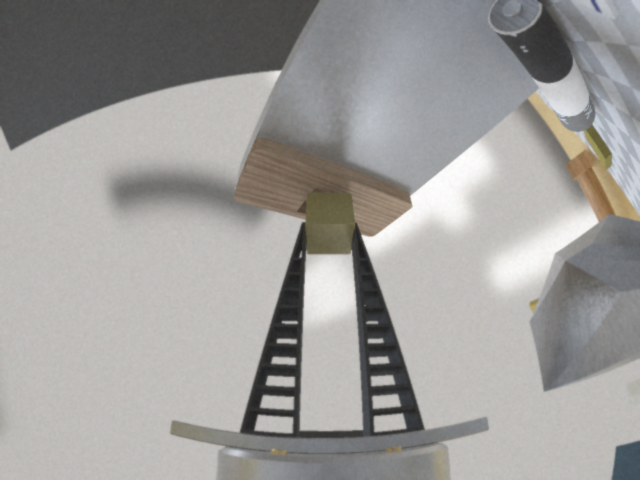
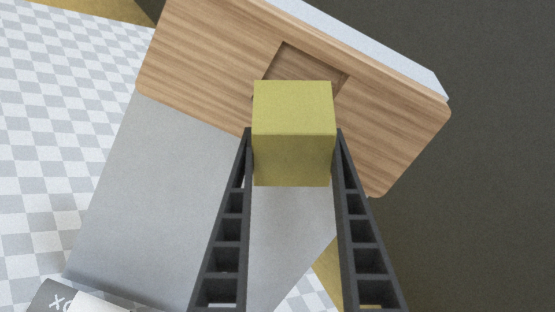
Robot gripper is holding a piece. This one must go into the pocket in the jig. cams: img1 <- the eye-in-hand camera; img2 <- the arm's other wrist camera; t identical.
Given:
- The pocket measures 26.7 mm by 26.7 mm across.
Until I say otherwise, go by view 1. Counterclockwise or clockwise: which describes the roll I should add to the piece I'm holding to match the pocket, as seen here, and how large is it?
Clockwise, 27°.

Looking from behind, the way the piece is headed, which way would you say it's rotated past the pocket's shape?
Counterclockwise.

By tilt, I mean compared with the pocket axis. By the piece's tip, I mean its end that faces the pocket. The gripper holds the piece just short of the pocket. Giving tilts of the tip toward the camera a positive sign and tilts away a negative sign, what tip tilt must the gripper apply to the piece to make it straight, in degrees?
+13°

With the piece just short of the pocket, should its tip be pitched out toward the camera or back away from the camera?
Out toward the camera

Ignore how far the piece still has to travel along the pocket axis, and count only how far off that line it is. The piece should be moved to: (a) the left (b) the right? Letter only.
a

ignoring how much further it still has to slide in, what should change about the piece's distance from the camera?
make it farther
